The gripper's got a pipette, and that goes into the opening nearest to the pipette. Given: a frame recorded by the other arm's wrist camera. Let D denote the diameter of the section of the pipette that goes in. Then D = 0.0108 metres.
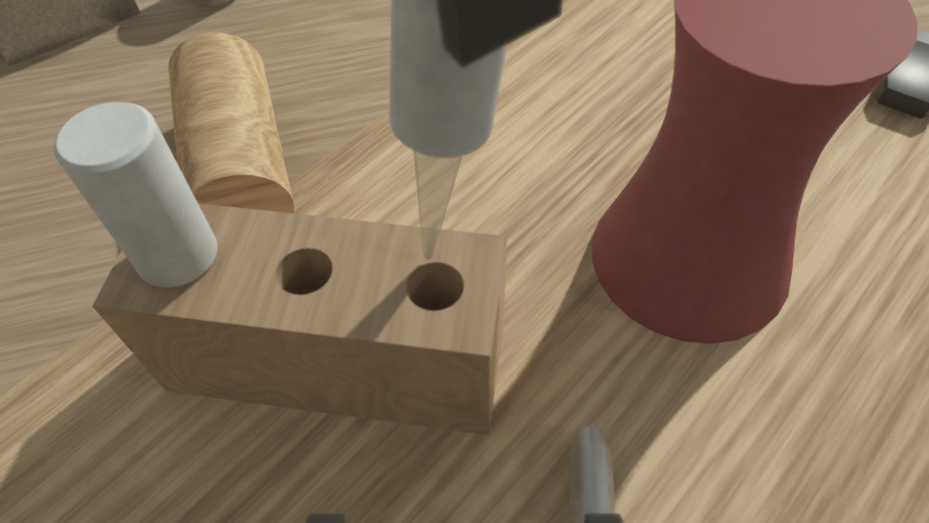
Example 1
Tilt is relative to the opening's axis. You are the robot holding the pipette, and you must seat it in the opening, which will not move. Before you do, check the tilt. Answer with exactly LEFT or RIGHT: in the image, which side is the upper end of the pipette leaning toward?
RIGHT
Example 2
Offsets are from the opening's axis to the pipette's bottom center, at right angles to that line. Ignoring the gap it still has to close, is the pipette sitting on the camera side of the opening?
No
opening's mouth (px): (435, 286)
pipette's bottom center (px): (427, 255)
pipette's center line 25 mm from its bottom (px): (435, 181)
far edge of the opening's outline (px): (432, 262)
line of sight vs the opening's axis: 33 degrees
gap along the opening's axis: 2.1 mm
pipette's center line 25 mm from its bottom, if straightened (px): (419, 181)
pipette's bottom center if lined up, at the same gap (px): (434, 280)
